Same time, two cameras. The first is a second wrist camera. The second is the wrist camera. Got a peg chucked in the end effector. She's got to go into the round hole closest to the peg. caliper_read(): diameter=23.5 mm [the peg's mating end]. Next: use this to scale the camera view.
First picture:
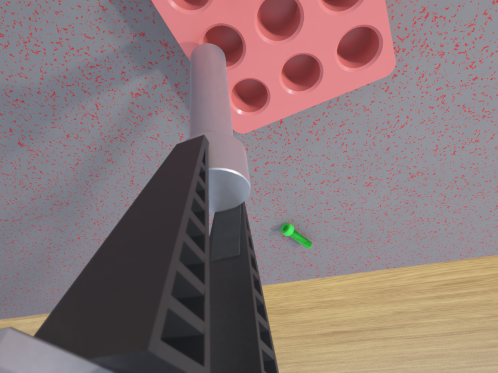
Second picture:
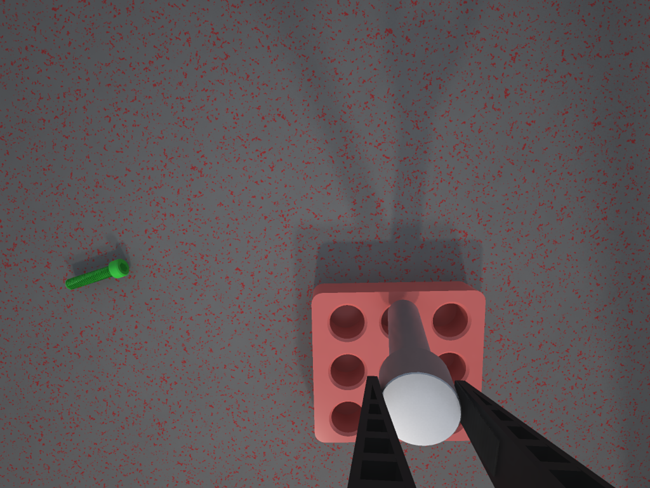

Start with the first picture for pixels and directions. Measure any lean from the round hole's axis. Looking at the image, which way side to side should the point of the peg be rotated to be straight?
Right

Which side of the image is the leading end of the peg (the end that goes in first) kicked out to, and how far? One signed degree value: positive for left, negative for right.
8°

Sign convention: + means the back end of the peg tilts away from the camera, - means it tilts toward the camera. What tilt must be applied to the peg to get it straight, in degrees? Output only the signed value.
-7

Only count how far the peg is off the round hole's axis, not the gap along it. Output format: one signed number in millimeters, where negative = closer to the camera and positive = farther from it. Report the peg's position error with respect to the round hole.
5.9

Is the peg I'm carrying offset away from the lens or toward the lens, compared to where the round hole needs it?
It's offset away from the lens.

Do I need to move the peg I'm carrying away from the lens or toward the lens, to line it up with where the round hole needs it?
I need to move it toward the lens.

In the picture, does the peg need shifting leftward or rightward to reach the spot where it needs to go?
It needs shifting rightward.

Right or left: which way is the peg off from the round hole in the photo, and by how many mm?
Left, 8.1 mm

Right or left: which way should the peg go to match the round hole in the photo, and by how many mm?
Right, 8.1 mm
